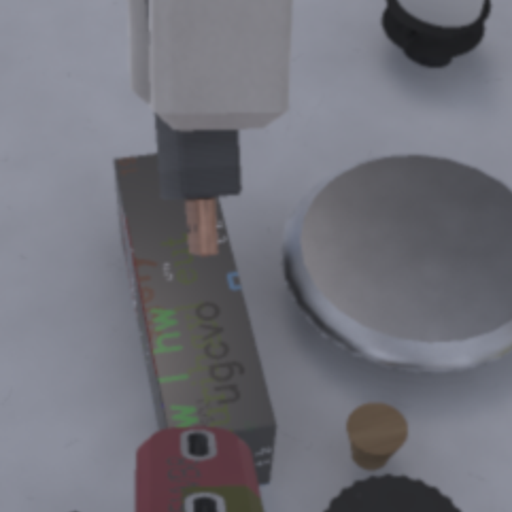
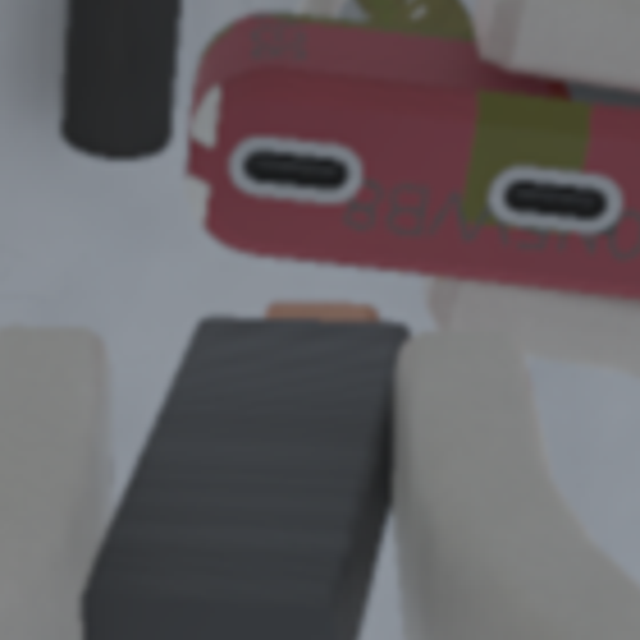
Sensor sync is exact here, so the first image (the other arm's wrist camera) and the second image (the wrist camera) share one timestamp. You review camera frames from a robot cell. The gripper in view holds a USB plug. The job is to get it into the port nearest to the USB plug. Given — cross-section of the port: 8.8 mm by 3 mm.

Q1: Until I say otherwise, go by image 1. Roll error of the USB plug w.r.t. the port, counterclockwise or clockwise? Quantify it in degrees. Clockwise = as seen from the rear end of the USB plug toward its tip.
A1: Counterclockwise, 10.8 degrees
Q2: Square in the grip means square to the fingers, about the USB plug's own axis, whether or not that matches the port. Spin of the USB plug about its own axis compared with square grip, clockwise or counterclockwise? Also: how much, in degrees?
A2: Counterclockwise, 4.7 degrees
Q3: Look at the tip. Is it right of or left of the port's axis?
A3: Right
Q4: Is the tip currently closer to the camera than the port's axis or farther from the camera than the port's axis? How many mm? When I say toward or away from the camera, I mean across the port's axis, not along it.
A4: Closer, 1.5 mm
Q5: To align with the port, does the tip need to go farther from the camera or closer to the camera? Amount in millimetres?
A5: Farther, 1.5 mm
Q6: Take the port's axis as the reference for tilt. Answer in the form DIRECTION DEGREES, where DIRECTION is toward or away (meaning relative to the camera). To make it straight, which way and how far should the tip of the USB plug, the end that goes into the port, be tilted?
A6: away 10.0
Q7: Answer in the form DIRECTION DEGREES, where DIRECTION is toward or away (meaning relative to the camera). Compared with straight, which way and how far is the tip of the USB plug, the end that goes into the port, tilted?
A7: toward 10.0
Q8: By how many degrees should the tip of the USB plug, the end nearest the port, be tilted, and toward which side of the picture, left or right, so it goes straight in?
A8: 3.9° to the left
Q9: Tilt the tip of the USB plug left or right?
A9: Left
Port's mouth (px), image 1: [198, 444]
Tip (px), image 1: [203, 254]
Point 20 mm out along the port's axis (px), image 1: [197, 308]
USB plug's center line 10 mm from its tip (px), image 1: [198, 172]
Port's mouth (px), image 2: [296, 170]
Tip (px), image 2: [323, 316]
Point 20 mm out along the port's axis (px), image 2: [299, 276]
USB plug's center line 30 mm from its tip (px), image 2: [241, 557]
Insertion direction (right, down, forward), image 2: [0.01, -0.45, 0.89]
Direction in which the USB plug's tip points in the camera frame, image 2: [0.19, -0.47, 0.86]
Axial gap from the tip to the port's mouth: 27.6 mm
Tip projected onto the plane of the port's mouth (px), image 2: [315, 164]
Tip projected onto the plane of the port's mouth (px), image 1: [203, 448]
